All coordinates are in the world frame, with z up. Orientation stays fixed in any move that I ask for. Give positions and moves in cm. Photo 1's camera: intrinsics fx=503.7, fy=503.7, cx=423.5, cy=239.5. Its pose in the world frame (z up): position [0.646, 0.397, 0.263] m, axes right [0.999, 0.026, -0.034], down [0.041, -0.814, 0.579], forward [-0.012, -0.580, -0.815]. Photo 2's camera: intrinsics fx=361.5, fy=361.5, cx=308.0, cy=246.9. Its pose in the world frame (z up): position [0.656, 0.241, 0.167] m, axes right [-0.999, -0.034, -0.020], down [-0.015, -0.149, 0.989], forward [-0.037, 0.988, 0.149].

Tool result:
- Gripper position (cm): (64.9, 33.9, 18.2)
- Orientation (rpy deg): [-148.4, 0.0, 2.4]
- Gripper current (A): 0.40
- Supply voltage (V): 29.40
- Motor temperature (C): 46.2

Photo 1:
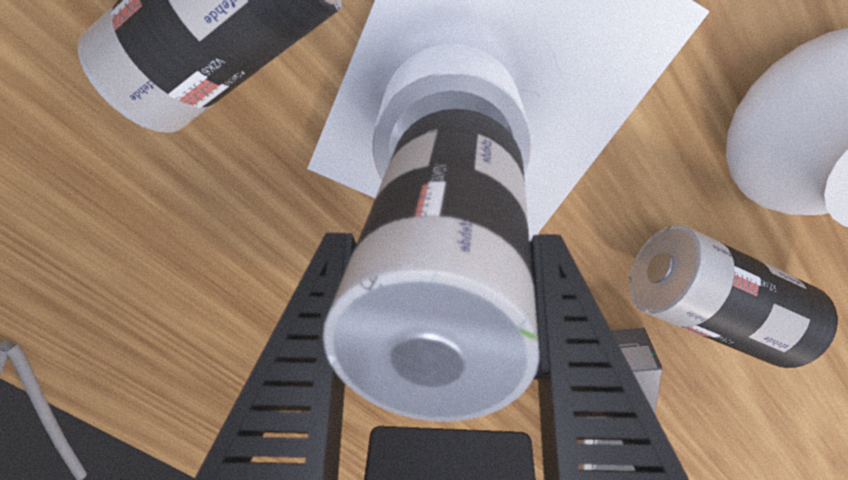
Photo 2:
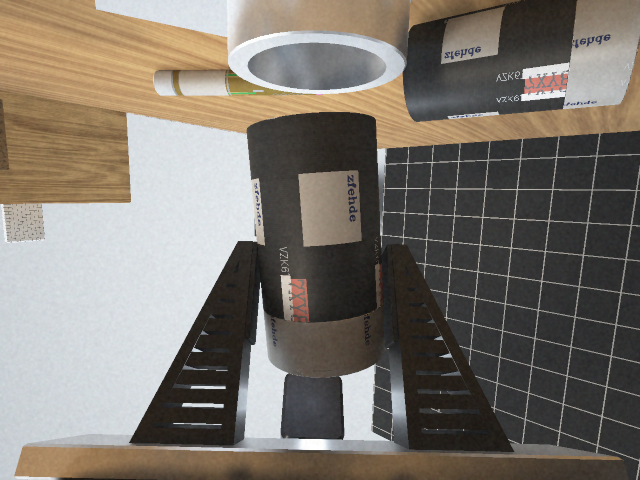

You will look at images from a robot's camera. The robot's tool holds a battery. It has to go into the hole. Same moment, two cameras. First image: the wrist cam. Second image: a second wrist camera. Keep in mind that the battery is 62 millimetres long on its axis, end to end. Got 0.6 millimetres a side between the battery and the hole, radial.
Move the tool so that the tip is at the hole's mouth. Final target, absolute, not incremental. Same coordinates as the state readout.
(64.8, 33.8, 16.9)
